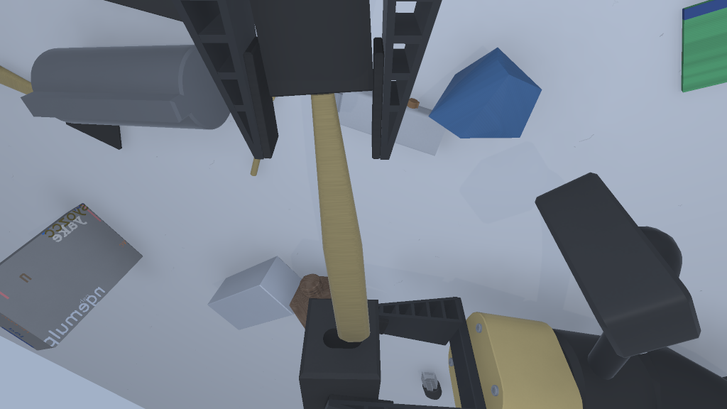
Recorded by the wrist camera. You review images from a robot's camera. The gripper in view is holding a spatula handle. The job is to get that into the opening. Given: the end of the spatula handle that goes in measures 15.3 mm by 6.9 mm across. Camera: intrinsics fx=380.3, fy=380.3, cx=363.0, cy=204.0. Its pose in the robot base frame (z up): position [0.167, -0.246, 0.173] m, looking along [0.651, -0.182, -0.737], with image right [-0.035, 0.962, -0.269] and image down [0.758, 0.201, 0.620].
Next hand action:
Tilt the spatula handle's rear end 6 degrees right and 4 degrees to the near side, pivoting on its leading end. Shift the spatula handle 5.7 mm left. Then slide it straight in.

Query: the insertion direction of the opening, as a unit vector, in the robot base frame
[1.00, 0.00, 0.00]

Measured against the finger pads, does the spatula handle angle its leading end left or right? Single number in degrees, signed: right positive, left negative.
4

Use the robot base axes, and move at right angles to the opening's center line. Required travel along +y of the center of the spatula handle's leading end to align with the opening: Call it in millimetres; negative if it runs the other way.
-5.5

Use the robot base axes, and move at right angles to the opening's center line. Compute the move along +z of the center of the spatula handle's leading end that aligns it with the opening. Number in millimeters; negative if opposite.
1.3

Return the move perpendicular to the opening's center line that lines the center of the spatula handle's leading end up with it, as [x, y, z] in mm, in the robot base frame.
[0.0, -5.5, 1.3]
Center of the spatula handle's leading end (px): (354, 338)
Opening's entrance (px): (342, 338)
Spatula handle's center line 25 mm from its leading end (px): (350, 304)
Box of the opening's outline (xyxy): [323, 328, 362, 348]
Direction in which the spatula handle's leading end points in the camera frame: [0.06, 0.80, 0.59]
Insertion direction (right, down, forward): [-0.04, 0.76, 0.65]
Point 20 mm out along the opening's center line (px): (342, 314)
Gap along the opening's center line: 0.7 mm
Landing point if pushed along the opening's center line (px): (354, 338)
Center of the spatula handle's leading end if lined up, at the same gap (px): (342, 337)
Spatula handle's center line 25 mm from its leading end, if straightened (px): (355, 307)
